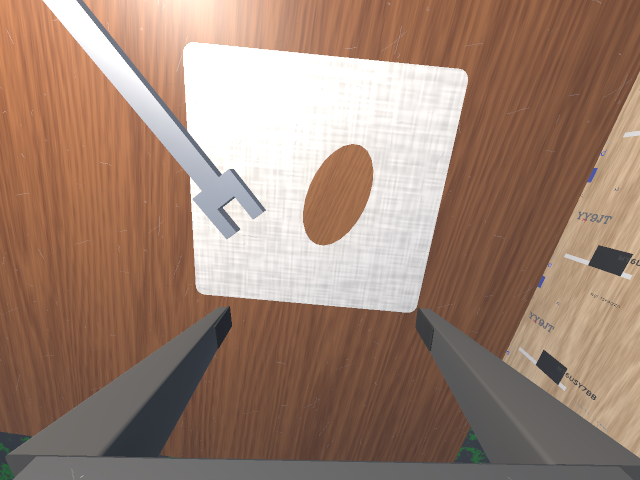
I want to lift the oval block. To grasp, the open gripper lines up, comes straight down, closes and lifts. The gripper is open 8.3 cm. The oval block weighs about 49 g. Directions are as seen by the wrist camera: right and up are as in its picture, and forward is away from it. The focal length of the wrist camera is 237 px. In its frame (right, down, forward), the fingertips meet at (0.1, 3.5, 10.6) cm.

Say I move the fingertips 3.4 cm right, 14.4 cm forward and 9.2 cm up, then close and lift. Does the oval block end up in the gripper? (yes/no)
no

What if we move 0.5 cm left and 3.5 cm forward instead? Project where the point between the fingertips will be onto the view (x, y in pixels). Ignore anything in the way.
(314, 298)

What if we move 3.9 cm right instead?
(410, 316)

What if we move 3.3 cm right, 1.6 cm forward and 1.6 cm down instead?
(386, 338)

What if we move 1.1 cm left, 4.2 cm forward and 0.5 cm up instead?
(304, 287)
